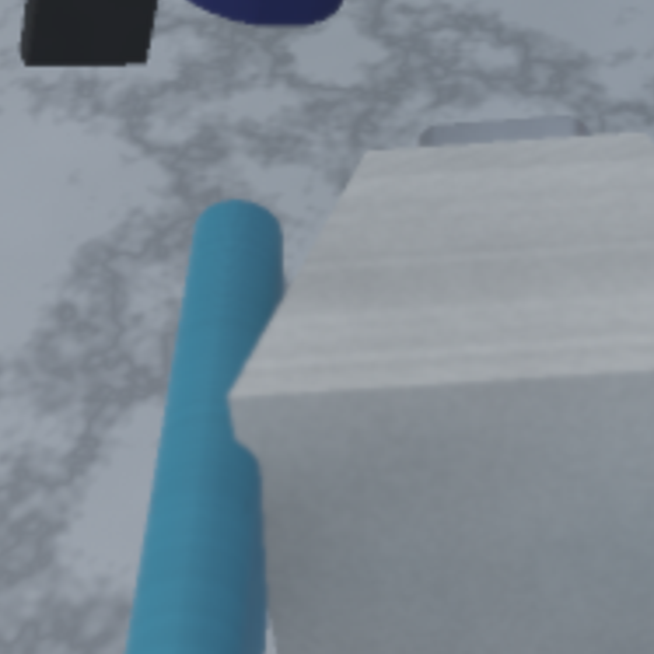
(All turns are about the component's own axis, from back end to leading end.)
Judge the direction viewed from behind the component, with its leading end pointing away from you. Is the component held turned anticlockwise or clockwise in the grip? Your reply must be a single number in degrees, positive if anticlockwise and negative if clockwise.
+5
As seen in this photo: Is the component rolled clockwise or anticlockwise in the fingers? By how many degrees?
Anticlockwise, 5°
